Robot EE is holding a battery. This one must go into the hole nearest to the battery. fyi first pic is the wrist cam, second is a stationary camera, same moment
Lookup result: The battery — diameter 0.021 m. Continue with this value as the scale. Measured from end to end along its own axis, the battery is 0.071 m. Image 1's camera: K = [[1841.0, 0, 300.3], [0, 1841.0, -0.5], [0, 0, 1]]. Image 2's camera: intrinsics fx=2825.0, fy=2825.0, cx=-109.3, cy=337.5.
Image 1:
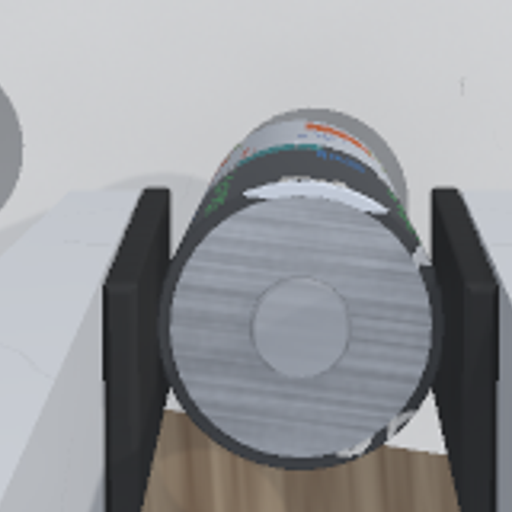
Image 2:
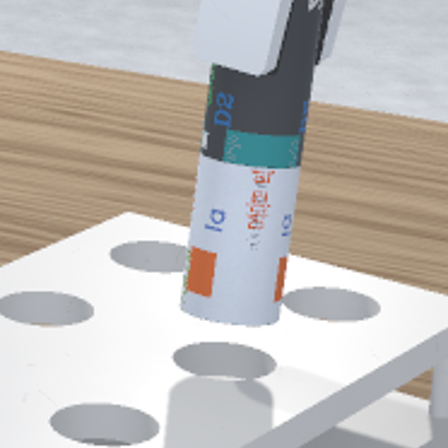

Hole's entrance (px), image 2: [224, 360]
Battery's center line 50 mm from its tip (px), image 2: [261, 79]
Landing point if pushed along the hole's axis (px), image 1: [313, 204]
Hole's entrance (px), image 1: [314, 202]
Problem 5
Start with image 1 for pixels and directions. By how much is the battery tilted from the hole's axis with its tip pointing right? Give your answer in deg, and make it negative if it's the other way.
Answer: -8
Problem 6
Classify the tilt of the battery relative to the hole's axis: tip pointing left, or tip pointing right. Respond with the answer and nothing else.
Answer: Left
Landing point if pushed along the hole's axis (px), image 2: [225, 360]
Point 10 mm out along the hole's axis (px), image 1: [301, 213]
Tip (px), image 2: [229, 314]
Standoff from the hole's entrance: 10.6 mm
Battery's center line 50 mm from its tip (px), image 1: [300, 284]
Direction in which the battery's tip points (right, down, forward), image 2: [-0.10, 0.97, 0.24]
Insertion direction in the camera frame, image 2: [-0.04, 0.93, 0.36]
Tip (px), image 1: [300, 215]
